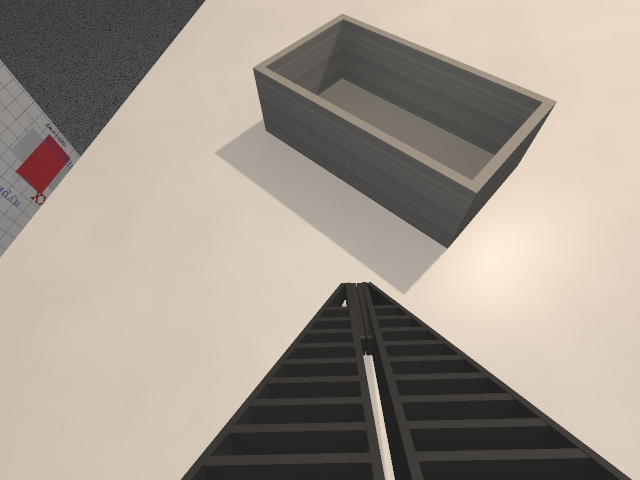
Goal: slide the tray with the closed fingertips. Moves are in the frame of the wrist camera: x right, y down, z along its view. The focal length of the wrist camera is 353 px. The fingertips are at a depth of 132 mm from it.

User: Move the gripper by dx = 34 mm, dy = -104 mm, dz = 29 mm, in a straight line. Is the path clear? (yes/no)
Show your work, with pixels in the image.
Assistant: Path of the gripper's tip: (355, 290) to (423, 54)
Height above the table: 6 mm to 36 mm
After 43 mm, a finger hits the tray at (398, 181).
Answer: no
